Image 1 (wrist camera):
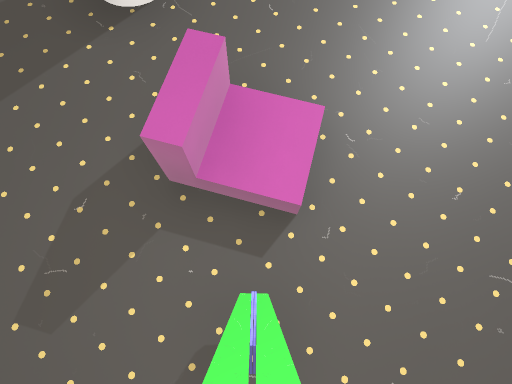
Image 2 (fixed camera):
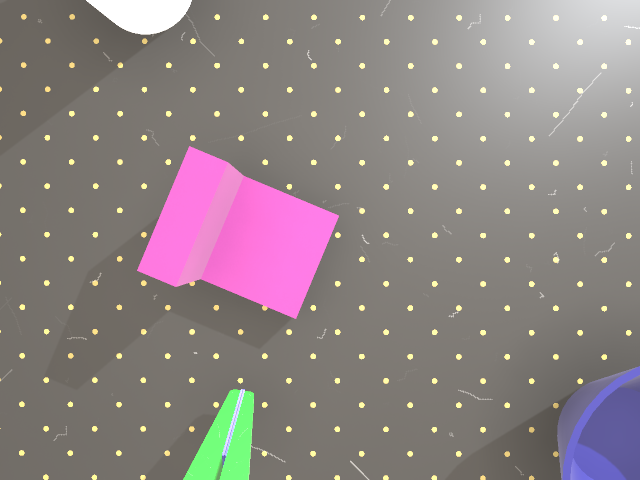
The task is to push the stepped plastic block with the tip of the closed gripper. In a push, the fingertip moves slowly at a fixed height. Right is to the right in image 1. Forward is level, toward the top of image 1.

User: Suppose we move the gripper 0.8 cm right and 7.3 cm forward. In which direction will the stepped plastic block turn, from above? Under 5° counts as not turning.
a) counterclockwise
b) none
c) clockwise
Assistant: a
